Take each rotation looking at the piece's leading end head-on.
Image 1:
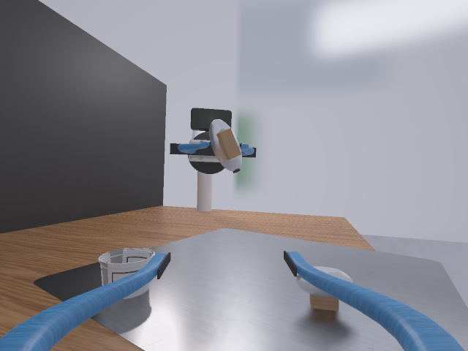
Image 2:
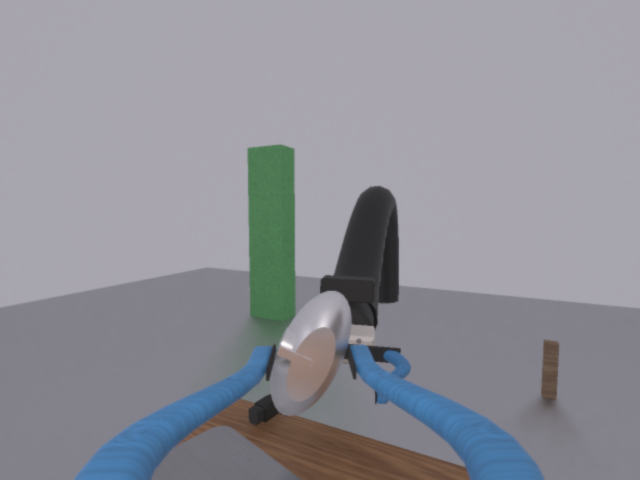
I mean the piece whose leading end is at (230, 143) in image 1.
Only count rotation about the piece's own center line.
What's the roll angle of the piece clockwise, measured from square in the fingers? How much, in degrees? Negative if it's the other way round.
-25
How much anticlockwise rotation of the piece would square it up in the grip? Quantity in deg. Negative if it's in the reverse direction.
-25
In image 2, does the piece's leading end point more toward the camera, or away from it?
Away
